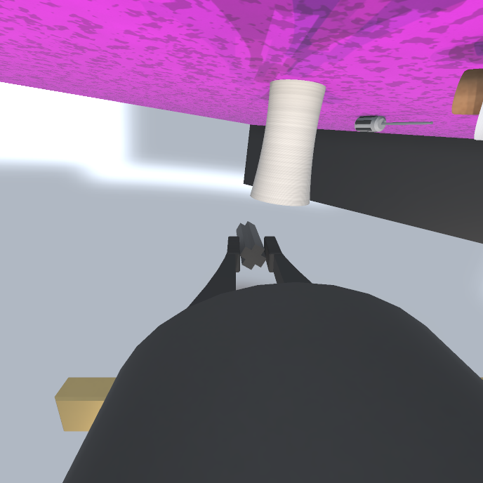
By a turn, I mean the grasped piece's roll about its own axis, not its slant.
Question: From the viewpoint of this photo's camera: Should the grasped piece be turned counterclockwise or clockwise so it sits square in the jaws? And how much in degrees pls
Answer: 31 deg counterclockwise
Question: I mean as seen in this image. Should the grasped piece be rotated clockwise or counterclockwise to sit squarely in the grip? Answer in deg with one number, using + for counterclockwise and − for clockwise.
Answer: 31
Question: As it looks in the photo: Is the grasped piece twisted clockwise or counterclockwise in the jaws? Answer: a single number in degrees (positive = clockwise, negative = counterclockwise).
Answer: 31
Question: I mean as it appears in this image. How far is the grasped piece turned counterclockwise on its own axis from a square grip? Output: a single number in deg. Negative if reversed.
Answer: -31
